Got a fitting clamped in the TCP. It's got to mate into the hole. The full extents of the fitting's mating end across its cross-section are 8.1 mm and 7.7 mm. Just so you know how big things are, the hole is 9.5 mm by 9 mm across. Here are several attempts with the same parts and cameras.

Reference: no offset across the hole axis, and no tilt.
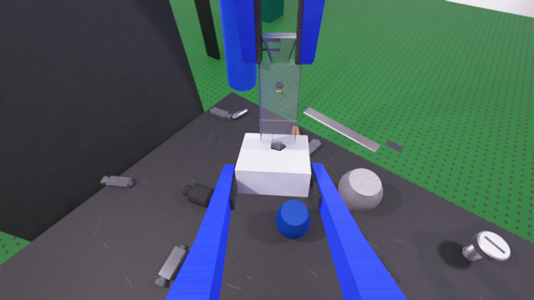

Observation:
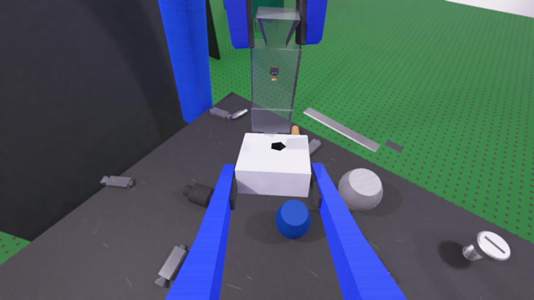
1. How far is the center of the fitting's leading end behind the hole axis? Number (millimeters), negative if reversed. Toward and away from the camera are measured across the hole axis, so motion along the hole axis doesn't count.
-3
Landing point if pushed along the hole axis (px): [270, 148]
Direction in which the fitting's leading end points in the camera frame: [-0.03, 0.65, 0.76]

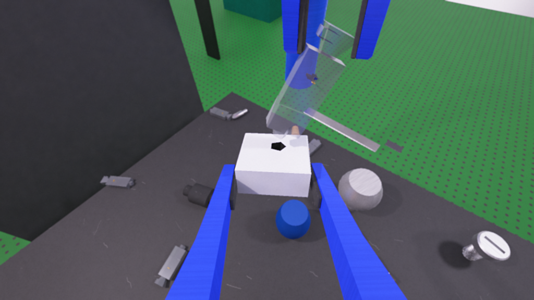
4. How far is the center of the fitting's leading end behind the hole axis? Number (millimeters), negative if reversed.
0
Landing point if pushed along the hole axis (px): [278, 145]
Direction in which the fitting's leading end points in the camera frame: [-0.42, 0.71, 0.56]

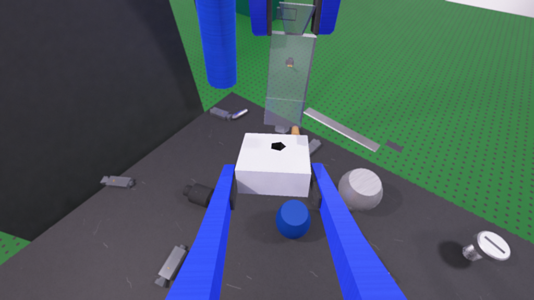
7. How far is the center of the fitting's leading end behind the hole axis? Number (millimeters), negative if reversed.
0
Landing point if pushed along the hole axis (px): [280, 146]
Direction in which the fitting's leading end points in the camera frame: [-0.07, 0.81, 0.58]

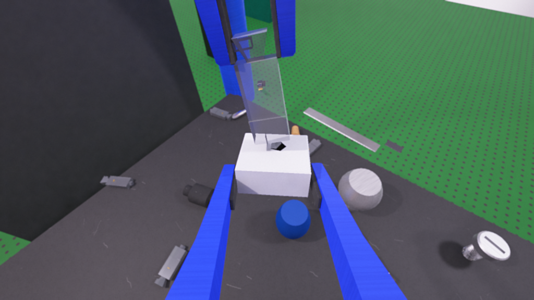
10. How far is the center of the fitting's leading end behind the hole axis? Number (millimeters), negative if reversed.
-2
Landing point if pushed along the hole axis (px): [273, 148]
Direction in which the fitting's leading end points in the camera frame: [0.19, 0.79, 0.58]

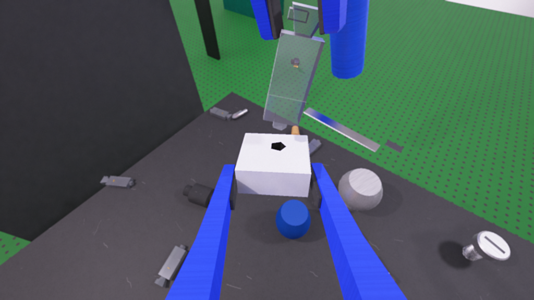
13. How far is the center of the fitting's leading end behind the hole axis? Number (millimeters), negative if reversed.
4
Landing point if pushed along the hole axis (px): [278, 142]
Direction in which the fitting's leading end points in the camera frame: [-0.19, 0.77, 0.61]

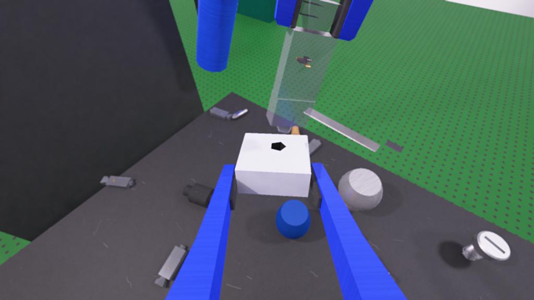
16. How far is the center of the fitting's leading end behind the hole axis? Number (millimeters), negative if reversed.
-4
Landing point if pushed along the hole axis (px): [282, 150]
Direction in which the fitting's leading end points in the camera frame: [-0.20, 0.76, 0.62]

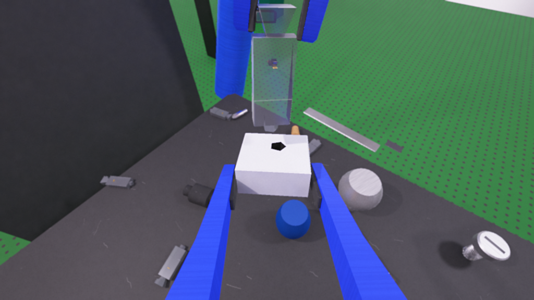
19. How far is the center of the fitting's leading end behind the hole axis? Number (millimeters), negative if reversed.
2
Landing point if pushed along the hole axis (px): [270, 143]
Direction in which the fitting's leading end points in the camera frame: [-0.03, 0.78, 0.63]
